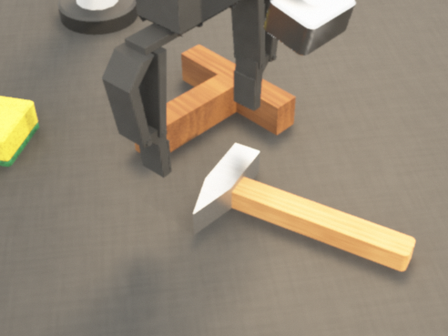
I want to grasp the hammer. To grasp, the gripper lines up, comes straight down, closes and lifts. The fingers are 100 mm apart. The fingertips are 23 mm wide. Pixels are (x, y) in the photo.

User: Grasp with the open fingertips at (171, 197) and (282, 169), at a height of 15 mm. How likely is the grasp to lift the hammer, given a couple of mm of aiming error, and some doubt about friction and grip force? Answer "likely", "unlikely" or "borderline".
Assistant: borderline
